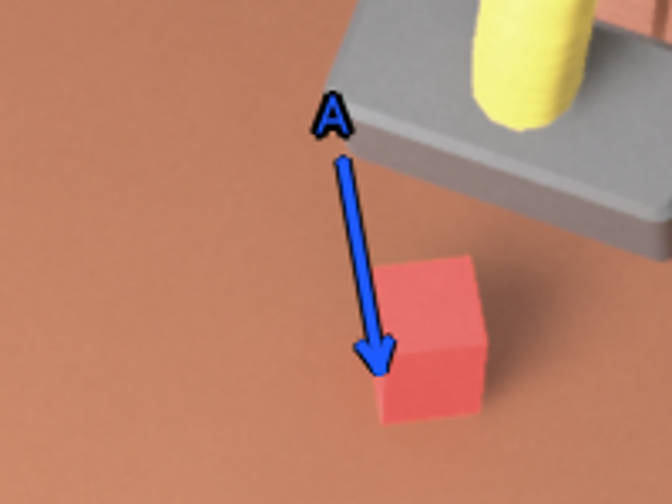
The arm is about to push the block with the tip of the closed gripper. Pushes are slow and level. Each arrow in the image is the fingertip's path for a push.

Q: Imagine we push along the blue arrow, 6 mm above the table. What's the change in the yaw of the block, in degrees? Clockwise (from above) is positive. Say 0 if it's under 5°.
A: -50
